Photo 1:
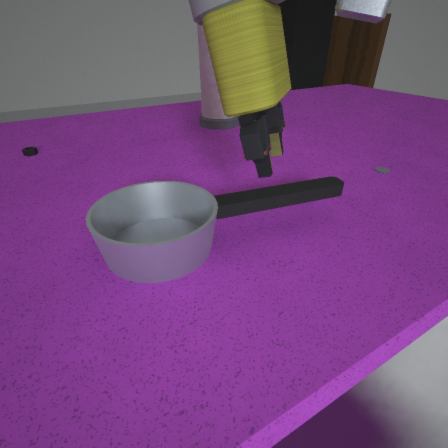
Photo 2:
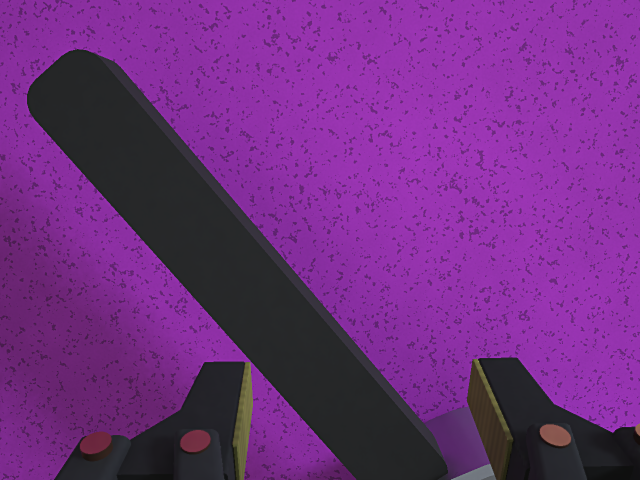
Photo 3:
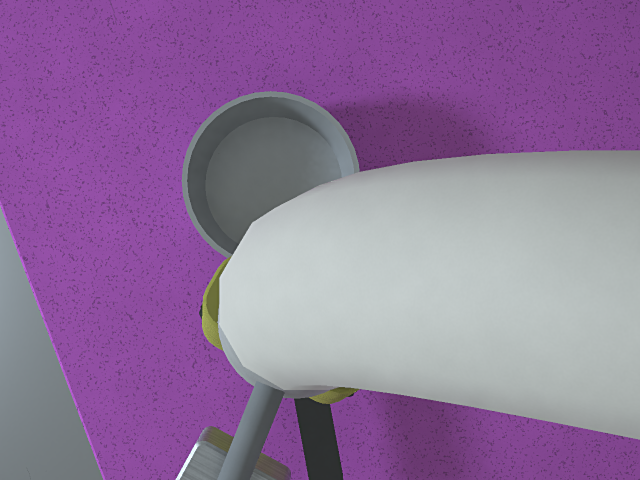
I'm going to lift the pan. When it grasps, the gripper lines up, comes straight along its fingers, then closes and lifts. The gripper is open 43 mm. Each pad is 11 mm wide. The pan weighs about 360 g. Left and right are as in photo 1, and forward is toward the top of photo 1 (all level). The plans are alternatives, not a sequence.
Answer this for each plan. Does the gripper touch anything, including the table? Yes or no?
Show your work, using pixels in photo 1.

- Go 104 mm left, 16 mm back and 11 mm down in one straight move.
Path of the gripper's tip: (272, 164) to (154, 183)
Height above the table: 76 mm to 65 mm
Nothing is in the way.
Answer: No

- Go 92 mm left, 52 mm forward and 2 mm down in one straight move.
Path of the gripper's tip: (272, 164) to (177, 147)
Height above the table: 76 mm to 74 mm
Nothing is in the way.
Answer: No

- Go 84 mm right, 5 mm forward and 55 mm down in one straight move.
Path of the gripper's tip: (272, 164) to (350, 213)
Height above the table: 76 mm to 21 mm
After 64 mm, a finger hits the pan at (320, 187).
Answer: Yes

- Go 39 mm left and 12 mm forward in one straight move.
Path of the gripper's tip: (272, 164) to (228, 159)
Height above the table: 76 mm to 76 mm
Nothing is in the way.
Answer: No
